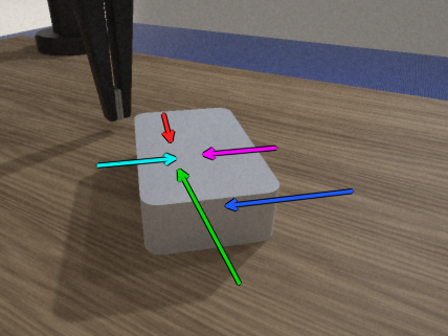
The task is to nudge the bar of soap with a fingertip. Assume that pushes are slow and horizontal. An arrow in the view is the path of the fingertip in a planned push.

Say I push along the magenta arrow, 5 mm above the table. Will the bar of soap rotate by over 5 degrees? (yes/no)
yes
